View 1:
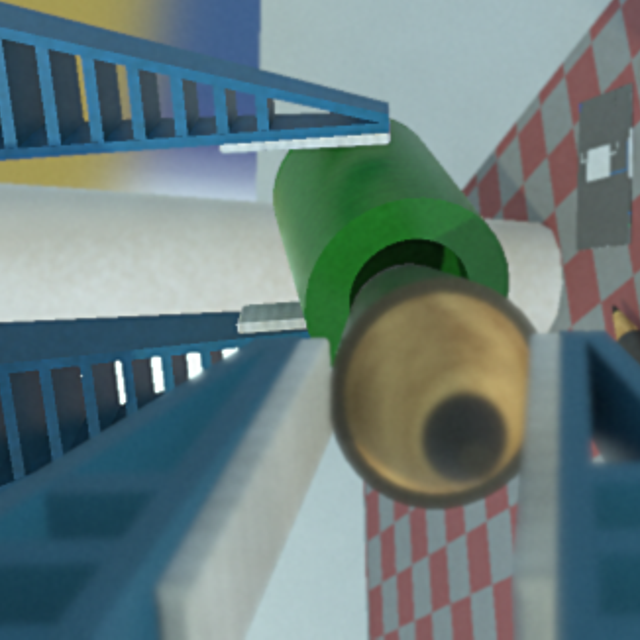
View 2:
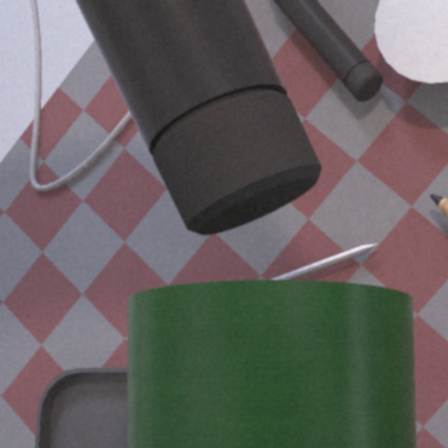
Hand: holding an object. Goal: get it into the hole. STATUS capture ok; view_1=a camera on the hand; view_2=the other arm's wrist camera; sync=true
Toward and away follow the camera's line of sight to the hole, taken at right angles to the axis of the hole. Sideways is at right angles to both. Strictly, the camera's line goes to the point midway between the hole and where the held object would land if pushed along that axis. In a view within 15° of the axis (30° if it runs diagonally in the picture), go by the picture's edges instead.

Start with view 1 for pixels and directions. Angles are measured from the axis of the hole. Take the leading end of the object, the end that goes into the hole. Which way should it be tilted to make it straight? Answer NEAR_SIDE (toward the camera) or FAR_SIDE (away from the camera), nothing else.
NEAR_SIDE

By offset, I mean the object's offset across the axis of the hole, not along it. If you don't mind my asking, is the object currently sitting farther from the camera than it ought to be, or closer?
closer

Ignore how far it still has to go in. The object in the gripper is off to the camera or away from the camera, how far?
To the camera, 2.1 mm.

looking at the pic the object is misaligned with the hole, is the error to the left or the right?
to the left

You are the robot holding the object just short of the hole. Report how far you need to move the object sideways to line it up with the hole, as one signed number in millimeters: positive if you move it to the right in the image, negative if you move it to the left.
+2.1 mm

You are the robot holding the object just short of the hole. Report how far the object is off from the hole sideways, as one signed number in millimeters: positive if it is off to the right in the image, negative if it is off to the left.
-2.1 mm
